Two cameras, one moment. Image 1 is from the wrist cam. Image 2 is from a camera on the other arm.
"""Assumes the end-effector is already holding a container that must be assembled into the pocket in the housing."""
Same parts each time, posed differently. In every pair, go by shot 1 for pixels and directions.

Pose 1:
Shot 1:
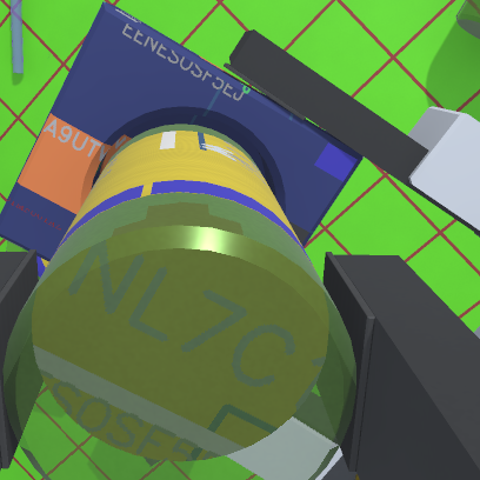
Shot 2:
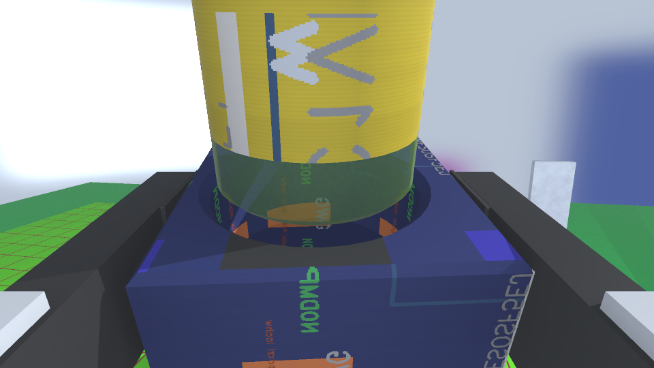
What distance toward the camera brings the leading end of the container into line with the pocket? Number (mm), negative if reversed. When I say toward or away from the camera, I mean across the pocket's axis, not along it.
-0.2

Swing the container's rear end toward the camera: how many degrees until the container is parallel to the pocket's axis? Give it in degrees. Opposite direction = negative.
0
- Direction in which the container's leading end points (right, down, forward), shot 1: [0.00, -0.33, 0.94]
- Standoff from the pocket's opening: 0.2 mm

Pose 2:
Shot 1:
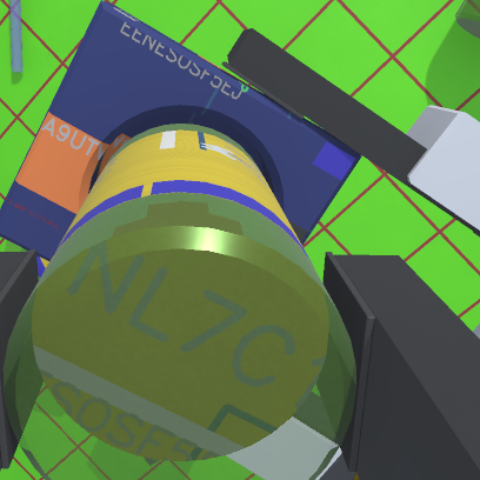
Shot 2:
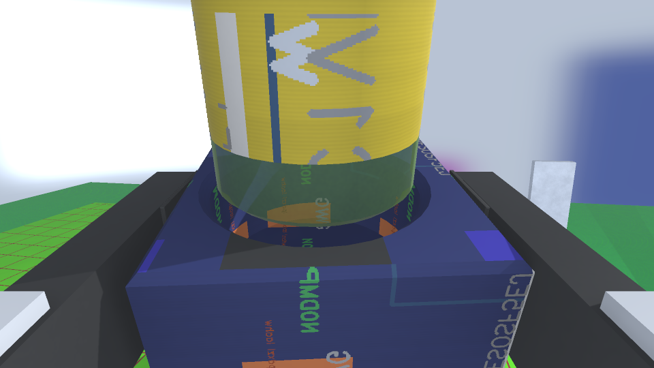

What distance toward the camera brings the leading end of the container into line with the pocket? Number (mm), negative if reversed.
0.0

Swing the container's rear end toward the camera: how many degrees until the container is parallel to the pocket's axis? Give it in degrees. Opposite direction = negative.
0
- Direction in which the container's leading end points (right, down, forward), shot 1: [0.00, -0.34, 0.94]
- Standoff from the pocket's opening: 0.2 mm

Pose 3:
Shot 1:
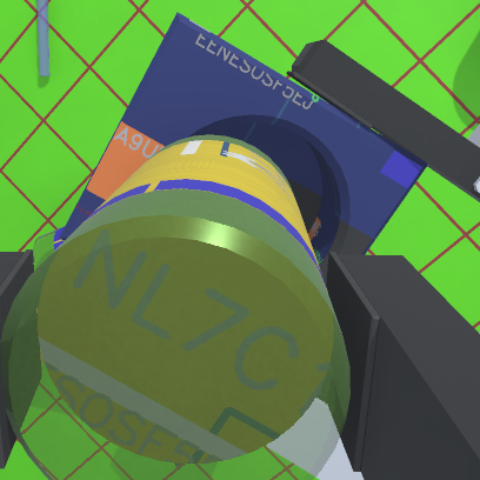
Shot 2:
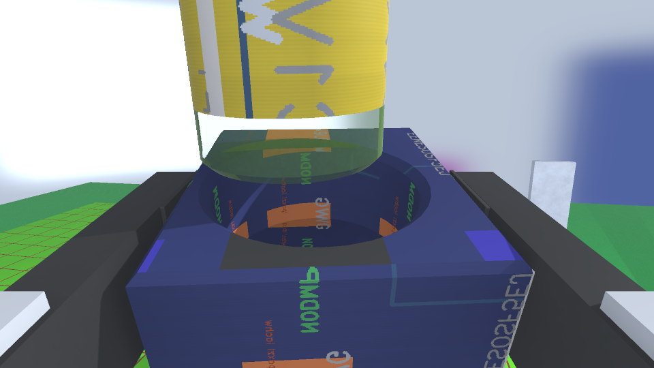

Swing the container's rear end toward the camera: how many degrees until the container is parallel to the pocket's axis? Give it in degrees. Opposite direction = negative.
-4
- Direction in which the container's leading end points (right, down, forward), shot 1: [0.10, -0.29, 0.95]
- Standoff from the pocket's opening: 2.5 mm

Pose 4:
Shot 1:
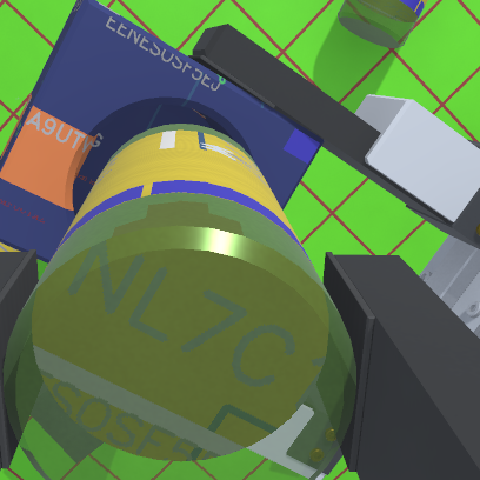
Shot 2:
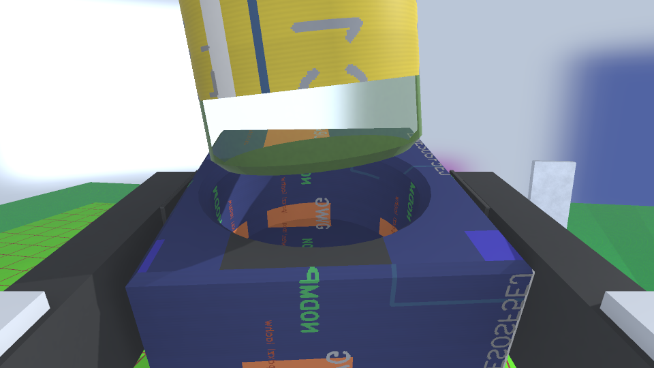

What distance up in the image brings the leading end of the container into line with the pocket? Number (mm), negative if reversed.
1.1
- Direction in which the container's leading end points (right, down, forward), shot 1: [0.00, -0.34, 0.94]
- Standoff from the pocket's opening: 8.2 mm

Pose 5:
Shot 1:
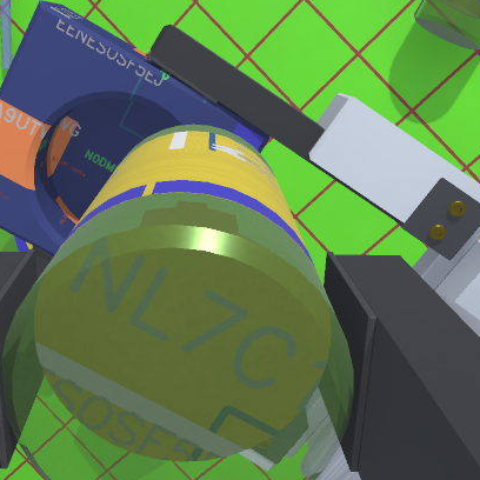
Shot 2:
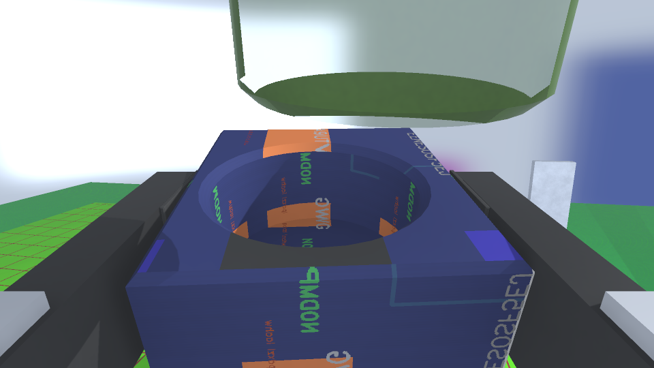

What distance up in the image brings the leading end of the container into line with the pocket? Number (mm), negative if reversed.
1.3

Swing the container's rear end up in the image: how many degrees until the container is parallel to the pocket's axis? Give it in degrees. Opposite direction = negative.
0
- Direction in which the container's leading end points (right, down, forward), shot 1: [0.05, -0.33, 0.94]
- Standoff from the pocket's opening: 24.5 mm
